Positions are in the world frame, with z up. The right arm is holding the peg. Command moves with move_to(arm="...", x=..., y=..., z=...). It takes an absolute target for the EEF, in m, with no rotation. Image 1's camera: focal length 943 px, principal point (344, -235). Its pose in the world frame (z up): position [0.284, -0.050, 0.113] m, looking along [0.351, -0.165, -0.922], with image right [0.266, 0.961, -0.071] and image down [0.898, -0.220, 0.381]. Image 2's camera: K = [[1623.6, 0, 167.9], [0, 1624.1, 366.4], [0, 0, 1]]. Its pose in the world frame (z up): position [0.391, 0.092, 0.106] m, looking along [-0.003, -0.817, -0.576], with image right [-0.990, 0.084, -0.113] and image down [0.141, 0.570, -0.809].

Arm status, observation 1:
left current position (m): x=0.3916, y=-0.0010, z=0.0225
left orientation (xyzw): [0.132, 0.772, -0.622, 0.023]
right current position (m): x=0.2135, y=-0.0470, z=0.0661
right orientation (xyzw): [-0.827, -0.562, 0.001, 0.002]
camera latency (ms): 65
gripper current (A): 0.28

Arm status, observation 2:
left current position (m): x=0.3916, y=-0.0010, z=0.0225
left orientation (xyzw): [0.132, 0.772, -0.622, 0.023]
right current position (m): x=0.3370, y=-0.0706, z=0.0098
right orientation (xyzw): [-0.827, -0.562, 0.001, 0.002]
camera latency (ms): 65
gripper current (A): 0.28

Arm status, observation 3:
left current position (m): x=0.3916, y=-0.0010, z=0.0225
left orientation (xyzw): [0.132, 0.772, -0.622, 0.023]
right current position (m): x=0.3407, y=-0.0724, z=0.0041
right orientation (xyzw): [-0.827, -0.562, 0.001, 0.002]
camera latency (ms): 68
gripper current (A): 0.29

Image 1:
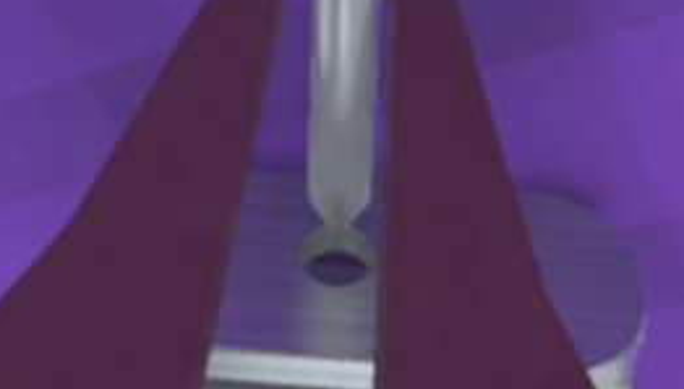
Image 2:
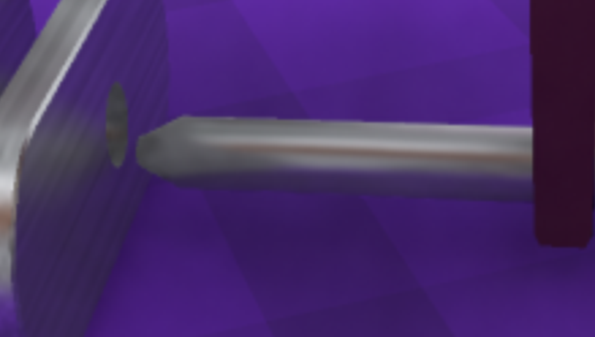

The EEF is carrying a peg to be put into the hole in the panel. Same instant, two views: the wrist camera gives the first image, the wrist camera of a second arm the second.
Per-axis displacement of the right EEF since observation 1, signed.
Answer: x=0.1272, y=-0.0254, z=-0.0620
